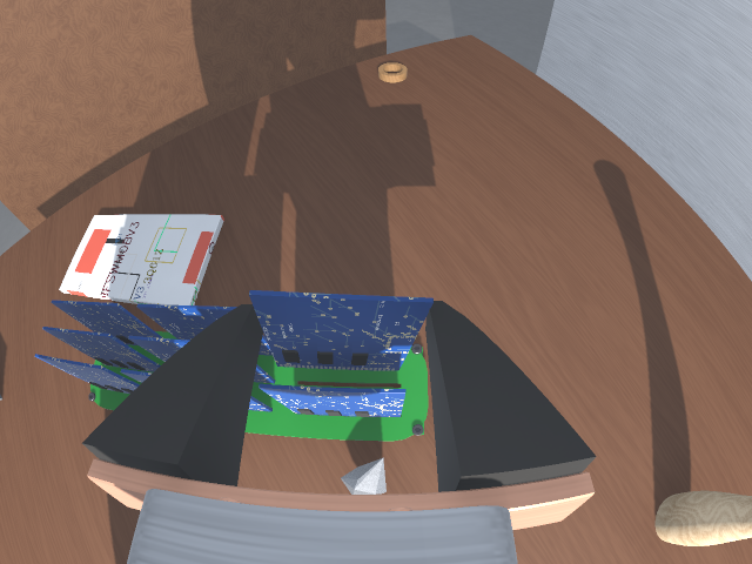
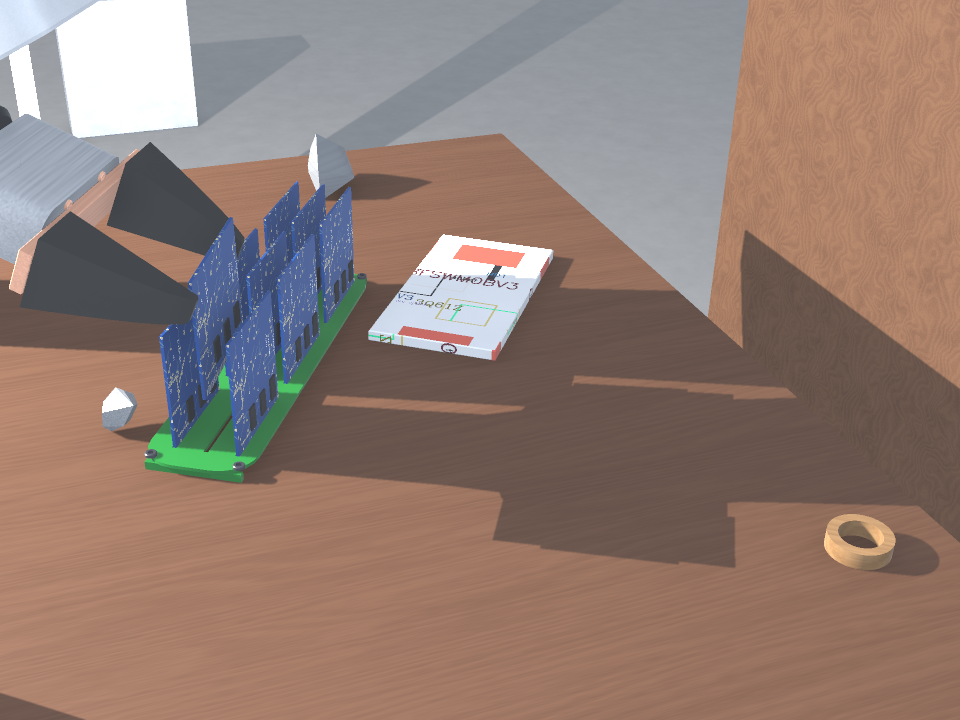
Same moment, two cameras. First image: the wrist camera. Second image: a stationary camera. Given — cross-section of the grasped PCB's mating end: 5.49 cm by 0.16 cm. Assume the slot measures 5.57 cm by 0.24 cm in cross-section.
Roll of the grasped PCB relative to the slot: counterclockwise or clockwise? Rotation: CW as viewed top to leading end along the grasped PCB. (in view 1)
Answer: counterclockwise
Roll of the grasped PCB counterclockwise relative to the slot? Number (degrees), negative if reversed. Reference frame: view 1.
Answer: 2
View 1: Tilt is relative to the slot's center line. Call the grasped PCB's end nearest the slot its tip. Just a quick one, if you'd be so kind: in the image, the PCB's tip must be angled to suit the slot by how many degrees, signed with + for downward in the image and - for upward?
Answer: -3°
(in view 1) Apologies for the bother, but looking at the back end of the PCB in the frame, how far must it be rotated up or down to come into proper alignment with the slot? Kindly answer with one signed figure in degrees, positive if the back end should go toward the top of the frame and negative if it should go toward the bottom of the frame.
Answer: -3°
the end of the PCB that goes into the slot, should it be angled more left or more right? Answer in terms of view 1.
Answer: right
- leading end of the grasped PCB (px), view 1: [338, 367]
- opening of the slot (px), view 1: [348, 384]
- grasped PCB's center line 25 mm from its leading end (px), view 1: [339, 347]
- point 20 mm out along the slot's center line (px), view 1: [344, 375]
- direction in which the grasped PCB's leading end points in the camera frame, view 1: [-0.10, 0.52, 0.85]
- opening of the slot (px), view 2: [227, 420]
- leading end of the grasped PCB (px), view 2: [223, 364]
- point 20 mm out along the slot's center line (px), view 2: [224, 386]
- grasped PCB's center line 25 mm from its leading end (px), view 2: [219, 322]
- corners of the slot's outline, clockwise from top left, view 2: [245, 391], [249, 392], [208, 452], [203, 451]
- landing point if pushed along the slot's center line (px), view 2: [229, 419]
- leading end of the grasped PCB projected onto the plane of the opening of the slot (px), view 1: [345, 383]
